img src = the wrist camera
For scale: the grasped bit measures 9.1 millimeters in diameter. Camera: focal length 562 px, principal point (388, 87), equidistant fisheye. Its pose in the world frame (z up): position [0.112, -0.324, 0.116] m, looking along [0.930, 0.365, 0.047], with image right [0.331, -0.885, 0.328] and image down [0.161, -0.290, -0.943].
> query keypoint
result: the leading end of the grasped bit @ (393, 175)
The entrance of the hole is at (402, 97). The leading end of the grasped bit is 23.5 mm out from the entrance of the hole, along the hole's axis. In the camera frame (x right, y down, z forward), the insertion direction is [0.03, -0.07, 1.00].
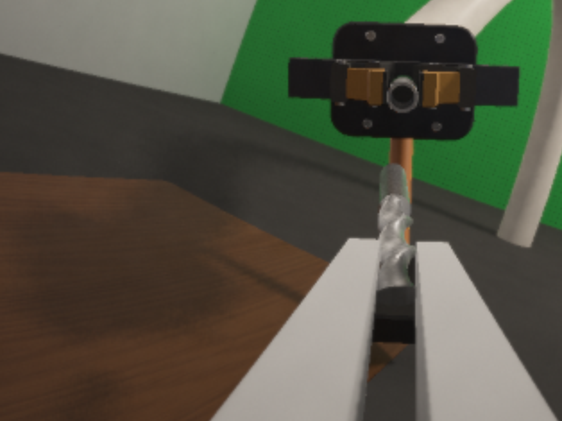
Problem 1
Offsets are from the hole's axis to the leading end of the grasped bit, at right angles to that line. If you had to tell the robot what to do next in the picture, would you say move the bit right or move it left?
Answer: I'd say move it right.
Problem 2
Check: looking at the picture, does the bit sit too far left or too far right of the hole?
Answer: Too far left
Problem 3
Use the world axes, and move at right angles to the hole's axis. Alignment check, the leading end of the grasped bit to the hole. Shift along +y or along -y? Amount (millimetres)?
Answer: +y, 4 mm
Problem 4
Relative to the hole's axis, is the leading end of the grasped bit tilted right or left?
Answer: Left
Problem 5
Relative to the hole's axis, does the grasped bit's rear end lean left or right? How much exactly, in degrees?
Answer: Right, 2°
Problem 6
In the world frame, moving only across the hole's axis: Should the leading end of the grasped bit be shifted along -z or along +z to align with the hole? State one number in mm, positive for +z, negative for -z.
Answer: +25
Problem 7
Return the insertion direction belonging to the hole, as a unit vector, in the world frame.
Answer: [0.93, 0.36, 0.12]
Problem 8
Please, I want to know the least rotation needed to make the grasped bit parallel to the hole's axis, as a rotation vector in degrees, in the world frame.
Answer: [1, -1, -2]
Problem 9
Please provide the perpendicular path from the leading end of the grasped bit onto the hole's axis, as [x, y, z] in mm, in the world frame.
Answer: [-4.9, 4.1, 25.2]
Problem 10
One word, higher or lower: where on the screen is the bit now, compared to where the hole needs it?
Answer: lower
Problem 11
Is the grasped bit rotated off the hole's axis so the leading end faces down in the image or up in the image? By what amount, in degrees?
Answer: Down, 1°
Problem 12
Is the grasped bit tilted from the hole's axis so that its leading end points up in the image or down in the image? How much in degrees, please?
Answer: Down, 1°
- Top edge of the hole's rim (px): (402, 85)
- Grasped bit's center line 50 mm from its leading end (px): (394, 214)
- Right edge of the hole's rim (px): (414, 97)
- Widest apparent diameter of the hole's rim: 24 px
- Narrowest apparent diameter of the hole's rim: 24 px
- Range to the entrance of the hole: 22.0 cm
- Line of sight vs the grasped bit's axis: 12°
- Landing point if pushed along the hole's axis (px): (394, 162)
